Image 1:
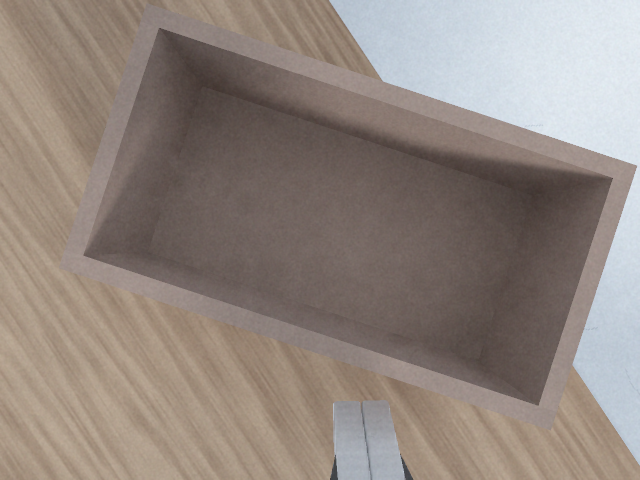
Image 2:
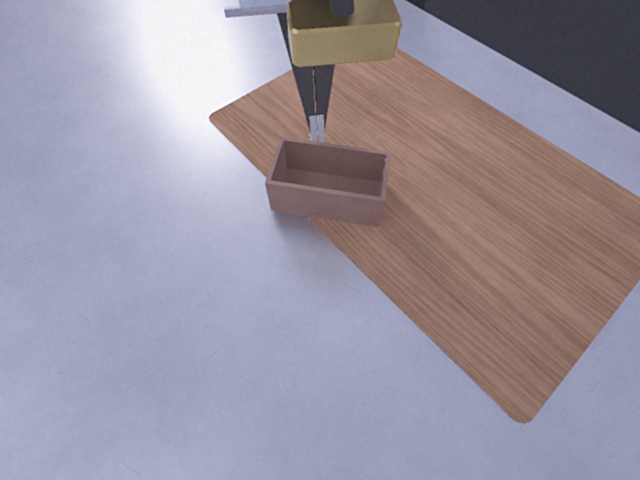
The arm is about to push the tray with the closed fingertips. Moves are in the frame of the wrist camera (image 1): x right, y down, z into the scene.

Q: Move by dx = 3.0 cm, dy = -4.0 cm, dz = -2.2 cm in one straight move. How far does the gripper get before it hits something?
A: About 1.3 cm
